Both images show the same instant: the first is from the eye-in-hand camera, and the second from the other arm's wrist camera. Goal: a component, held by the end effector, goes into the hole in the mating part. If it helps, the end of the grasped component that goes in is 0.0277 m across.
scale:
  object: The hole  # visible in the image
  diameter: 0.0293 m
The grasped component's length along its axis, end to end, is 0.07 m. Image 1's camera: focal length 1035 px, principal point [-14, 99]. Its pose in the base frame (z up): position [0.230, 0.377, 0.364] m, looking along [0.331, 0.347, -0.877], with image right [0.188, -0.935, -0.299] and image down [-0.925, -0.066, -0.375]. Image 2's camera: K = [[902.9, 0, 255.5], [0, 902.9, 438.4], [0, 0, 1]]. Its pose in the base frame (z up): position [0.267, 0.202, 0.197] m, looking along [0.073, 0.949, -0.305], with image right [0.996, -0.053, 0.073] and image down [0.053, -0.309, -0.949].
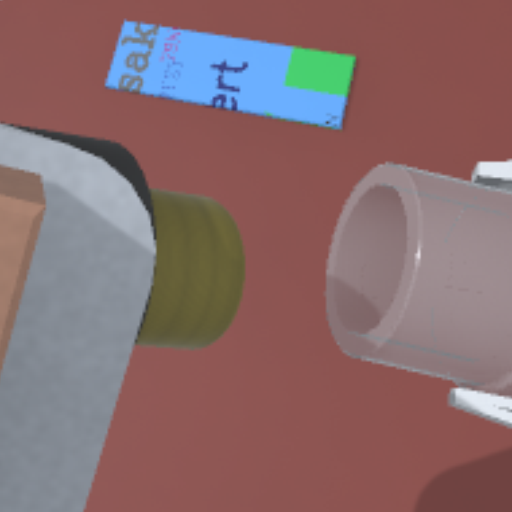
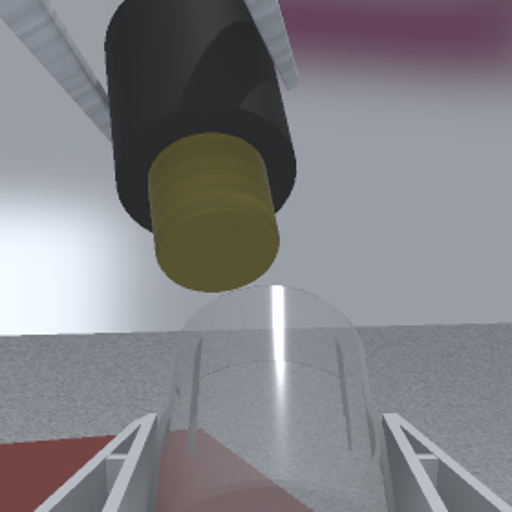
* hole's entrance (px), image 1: [368, 258]
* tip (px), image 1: [201, 272]
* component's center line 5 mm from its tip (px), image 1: [177, 269]
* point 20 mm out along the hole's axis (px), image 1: [268, 234]
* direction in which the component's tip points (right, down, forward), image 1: [0.92, 0.16, 0.36]
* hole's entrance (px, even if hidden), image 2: [268, 365]
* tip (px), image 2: [218, 253]
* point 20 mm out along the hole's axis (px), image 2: [267, 307]
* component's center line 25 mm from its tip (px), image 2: [206, 173]
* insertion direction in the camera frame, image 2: [0.00, 0.68, -0.73]
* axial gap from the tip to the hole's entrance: 33 mm
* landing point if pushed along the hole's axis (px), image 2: [213, 344]
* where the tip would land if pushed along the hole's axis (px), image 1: [373, 313]
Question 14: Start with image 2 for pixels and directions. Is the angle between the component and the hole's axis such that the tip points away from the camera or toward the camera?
away
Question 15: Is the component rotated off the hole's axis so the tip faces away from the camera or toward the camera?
away
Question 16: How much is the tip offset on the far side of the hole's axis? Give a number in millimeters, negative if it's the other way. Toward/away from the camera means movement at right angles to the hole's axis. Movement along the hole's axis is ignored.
-5
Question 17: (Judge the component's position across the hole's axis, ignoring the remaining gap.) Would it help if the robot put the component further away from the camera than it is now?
Yes
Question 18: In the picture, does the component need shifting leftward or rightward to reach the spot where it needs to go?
It needs shifting rightward.
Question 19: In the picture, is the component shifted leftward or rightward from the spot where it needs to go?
It's shifted leftward.
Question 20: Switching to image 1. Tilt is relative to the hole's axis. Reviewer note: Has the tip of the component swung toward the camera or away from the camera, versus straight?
The tip has swung 18° away from the camera.
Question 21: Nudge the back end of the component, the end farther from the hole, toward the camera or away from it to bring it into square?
Away from it
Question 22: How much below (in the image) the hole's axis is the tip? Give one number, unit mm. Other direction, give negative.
10
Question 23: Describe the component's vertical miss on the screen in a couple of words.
Too far down
